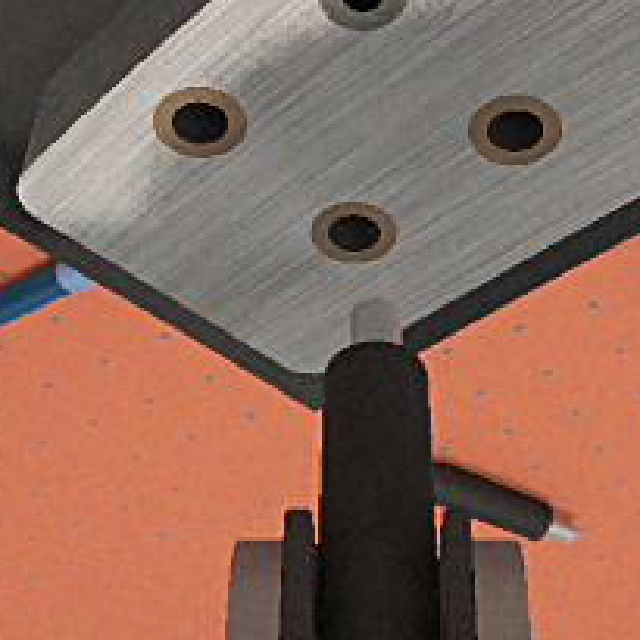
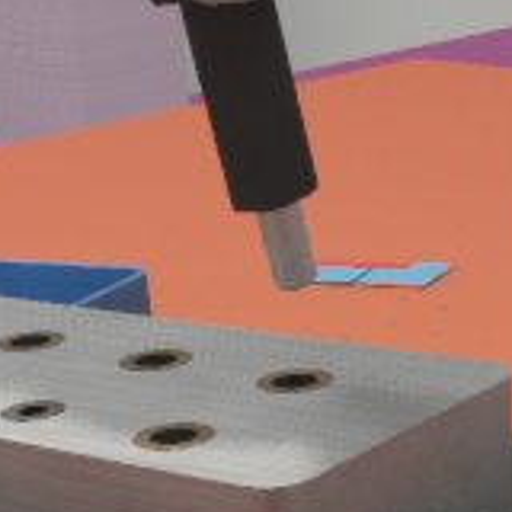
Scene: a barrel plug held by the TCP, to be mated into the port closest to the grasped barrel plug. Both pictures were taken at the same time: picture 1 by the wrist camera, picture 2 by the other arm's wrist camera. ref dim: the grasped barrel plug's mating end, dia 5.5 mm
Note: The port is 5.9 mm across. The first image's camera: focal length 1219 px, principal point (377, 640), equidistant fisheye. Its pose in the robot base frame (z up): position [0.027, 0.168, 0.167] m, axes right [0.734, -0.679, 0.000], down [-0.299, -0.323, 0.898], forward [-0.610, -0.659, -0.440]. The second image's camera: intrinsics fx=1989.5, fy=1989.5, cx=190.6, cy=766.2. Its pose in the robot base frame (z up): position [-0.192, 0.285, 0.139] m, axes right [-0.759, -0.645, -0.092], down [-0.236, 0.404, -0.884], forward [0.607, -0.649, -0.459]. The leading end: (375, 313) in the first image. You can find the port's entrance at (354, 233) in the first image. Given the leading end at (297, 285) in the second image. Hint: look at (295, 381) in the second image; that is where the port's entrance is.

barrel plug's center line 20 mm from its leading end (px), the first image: (376, 441)
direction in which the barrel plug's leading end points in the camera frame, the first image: [-0.01, -0.81, 0.59]
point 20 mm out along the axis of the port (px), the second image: (283, 217)
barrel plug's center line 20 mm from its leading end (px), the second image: (256, 122)
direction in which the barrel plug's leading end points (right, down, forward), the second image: [0.26, 0.85, 0.46]
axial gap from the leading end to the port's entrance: 11.1 mm
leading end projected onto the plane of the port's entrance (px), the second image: (303, 374)
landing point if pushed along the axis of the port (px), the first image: (375, 242)
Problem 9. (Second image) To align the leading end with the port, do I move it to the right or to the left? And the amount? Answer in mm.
left, 1.1 mm
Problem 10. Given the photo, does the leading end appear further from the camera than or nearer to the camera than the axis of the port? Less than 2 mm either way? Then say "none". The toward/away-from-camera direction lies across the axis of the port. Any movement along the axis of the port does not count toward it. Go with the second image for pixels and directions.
further
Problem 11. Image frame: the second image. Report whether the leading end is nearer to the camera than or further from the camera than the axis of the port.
further
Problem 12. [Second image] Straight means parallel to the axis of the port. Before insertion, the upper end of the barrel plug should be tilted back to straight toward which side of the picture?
Right
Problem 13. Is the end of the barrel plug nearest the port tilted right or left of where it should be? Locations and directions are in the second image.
right
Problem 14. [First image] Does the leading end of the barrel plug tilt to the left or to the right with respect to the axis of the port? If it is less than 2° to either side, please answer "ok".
ok
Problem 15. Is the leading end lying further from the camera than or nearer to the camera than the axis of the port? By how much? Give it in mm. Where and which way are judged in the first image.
further, 1.5 mm
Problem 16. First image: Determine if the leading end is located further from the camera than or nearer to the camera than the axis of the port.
further
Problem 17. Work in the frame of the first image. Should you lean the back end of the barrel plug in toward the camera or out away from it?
away
